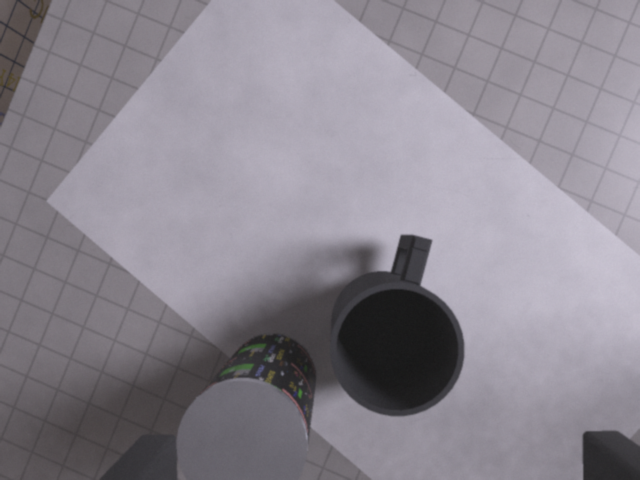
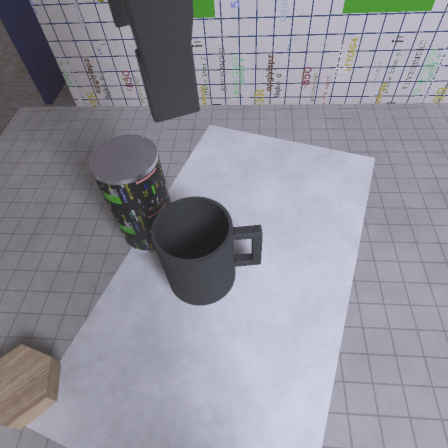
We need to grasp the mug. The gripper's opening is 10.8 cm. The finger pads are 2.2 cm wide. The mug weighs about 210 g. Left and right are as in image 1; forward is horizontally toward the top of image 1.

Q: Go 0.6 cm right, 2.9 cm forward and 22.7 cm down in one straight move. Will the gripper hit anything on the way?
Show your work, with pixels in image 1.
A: Path of the gripper's tip: (377, 477) to (359, 284)
Height above the table: 23.6 cm to 0.9 cm
After 14.8 cm, a finger hits the mug at (461, 335).
Answer: Yes
